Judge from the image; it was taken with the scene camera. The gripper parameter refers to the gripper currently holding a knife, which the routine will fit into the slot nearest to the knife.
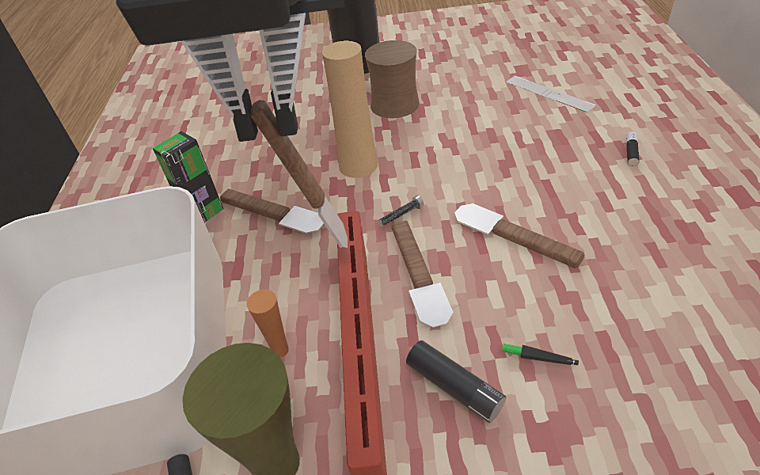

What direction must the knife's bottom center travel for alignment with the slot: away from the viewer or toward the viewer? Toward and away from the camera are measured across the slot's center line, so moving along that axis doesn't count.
Away
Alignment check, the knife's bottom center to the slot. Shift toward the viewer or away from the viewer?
Away
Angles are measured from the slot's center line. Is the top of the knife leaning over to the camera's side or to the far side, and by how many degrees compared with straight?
To the far side, 9 degrees.
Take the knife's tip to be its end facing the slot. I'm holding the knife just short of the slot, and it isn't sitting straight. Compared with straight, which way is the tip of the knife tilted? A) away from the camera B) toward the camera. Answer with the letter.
B
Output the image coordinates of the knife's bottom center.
(346, 243)
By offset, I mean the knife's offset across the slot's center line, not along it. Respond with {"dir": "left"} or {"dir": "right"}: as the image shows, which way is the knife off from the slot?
{"dir": "left"}
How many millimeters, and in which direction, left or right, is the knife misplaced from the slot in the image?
2.2 mm, left
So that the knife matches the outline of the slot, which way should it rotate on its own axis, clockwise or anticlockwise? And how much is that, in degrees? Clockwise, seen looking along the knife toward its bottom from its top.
0°
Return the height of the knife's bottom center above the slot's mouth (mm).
23.2
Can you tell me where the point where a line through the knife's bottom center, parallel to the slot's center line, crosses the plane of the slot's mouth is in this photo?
(351, 264)
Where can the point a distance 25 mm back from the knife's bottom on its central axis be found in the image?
(330, 218)
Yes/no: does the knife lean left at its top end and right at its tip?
yes
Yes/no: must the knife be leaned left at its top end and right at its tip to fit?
no
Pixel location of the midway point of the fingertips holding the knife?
(269, 133)
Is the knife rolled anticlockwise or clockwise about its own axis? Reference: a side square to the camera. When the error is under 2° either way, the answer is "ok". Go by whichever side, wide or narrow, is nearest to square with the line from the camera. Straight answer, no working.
Clockwise
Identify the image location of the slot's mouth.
(352, 258)
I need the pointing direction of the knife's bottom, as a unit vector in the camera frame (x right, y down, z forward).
[0.43, 0.70, 0.56]
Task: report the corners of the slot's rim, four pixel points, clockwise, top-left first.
(349, 245), (354, 245), (356, 272), (351, 273)
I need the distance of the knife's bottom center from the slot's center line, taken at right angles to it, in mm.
6.2
